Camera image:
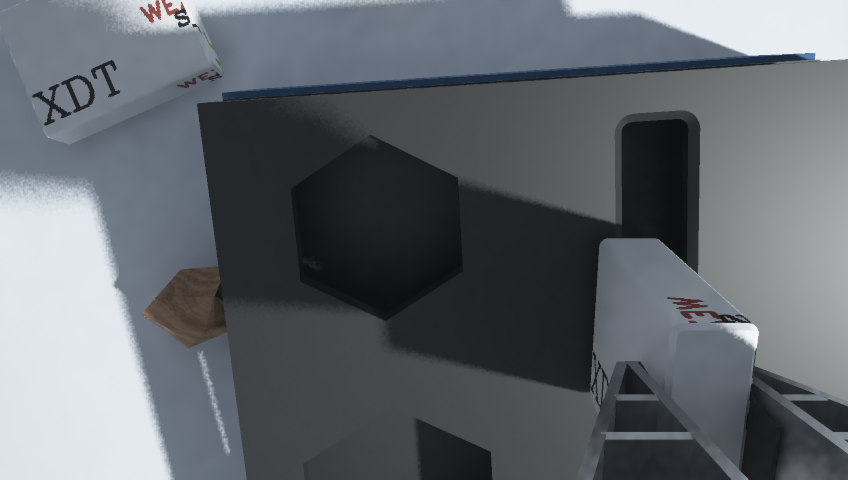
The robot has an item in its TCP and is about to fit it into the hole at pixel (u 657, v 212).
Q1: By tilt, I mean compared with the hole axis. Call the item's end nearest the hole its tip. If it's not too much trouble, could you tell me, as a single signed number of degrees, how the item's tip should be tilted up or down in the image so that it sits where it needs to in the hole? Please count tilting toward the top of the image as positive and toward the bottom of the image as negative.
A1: -3°
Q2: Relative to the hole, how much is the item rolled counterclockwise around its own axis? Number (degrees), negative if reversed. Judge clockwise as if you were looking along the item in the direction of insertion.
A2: -4
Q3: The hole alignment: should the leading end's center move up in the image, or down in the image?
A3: up
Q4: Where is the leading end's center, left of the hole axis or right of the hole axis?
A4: left
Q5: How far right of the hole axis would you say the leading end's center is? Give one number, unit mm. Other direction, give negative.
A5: -7
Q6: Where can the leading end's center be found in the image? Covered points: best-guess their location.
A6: (624, 321)
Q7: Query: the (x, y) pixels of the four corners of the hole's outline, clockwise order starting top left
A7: (623, 123), (691, 118), (689, 296), (624, 300)
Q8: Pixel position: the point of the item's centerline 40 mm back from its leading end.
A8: (679, 402)
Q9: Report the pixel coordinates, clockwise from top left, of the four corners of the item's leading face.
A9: (602, 241), (657, 241), (644, 396), (592, 396)
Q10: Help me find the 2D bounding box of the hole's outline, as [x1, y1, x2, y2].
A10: [623, 118, 691, 300]
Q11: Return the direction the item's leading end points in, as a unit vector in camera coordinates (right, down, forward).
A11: [0.00, -0.27, 0.96]
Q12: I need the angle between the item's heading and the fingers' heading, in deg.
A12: 0°
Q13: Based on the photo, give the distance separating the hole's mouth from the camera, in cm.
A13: 18.1 cm
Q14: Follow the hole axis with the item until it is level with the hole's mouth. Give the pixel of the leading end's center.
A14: (620, 316)
